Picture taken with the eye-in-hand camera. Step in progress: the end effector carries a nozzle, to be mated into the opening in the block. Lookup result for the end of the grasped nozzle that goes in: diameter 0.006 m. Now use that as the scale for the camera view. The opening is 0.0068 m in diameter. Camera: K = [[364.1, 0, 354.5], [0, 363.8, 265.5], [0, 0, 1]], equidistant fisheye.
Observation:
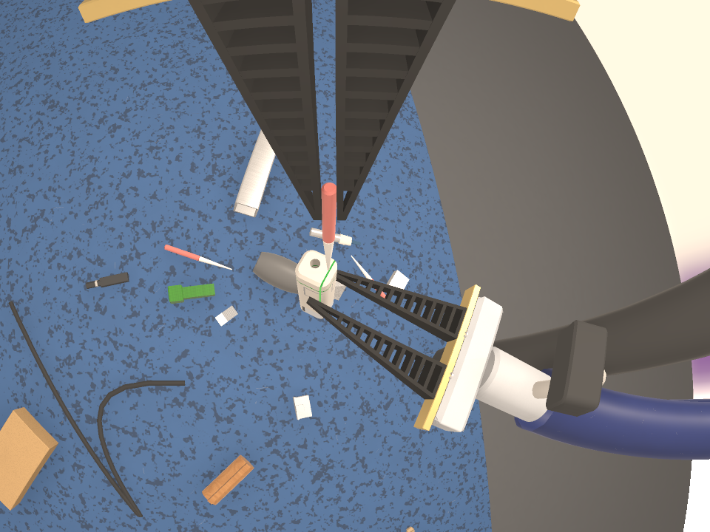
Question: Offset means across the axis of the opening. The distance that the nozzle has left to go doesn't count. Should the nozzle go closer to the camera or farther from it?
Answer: Farther
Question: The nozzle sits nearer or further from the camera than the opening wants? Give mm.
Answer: Nearer, 6 mm.
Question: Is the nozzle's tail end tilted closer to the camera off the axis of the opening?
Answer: yes
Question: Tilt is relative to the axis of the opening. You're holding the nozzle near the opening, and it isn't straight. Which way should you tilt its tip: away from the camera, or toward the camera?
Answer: toward
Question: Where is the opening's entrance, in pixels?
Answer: [315, 263]
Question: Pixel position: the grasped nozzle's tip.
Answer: [328, 269]
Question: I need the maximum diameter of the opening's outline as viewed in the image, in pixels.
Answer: 11 px
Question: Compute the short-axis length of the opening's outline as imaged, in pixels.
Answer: 10 px
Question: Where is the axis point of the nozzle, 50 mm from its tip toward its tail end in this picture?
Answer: [328, 231]
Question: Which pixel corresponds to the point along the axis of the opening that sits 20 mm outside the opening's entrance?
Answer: [314, 249]
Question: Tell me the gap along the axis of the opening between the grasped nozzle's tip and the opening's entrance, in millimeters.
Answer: 5 mm
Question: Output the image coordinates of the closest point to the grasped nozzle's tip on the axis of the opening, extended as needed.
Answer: [315, 260]
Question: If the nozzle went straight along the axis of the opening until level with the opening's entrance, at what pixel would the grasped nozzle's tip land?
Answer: [328, 272]
